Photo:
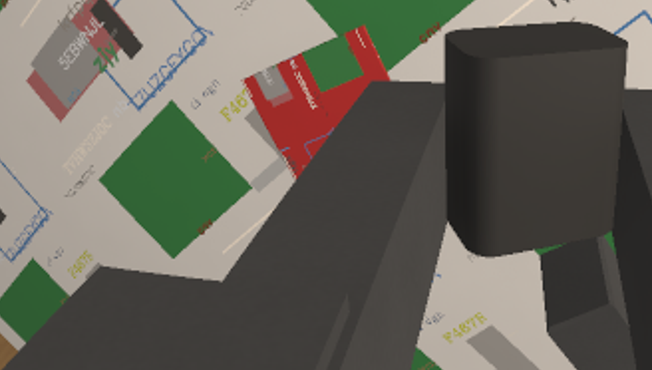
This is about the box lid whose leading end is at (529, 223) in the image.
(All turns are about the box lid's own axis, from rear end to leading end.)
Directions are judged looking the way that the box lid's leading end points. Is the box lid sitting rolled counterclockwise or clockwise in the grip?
Counterclockwise

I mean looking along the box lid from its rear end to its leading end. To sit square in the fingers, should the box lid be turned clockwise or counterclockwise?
Clockwise

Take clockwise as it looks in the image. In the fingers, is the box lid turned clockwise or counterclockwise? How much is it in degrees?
Counterclockwise, 24.0 deg

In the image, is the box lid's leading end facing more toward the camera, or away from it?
Away

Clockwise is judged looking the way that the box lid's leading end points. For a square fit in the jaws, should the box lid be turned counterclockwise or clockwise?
Clockwise
